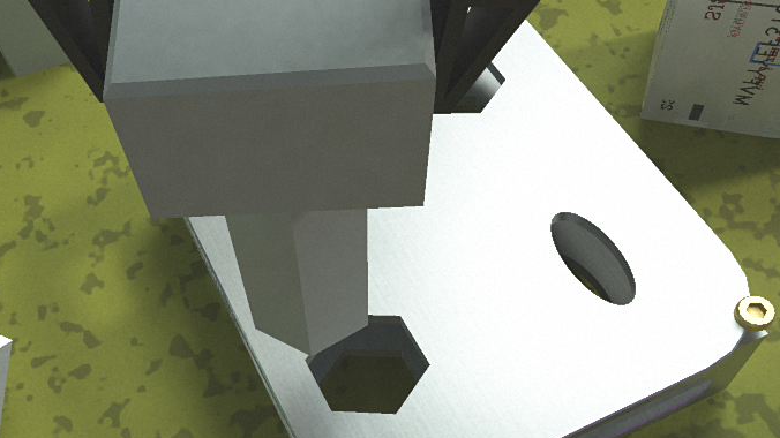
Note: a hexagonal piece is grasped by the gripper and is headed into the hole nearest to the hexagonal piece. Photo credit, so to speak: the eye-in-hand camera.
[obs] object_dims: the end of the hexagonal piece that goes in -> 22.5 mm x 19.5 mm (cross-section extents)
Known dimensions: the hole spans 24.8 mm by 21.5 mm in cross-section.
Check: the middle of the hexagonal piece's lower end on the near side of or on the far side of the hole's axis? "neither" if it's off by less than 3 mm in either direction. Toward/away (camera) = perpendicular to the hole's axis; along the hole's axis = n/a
neither
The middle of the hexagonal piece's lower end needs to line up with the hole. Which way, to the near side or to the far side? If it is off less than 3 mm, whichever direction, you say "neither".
neither
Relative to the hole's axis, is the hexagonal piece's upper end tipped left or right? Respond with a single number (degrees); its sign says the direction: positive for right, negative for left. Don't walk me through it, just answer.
2
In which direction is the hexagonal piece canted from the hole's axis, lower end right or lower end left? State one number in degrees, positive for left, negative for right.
2
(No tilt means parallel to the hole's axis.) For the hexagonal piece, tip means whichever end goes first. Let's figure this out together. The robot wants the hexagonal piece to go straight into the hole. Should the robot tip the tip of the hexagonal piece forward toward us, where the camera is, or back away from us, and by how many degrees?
Forward toward us, 2 degrees.
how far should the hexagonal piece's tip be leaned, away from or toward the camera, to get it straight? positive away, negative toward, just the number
-2°
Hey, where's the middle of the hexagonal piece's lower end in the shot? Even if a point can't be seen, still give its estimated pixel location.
x=311, y=300
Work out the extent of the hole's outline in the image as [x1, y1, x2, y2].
[308, 314, 426, 413]
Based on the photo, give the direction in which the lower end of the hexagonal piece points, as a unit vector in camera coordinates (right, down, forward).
[0.12, 0.43, 0.90]
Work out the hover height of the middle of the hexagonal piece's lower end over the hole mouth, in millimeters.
24 mm
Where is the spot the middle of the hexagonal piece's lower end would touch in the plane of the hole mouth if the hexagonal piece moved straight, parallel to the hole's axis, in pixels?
x=323, y=359
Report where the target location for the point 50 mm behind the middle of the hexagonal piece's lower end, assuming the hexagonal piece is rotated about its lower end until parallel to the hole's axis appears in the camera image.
x=271, y=109
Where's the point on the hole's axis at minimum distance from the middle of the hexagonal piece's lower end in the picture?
x=360, y=303
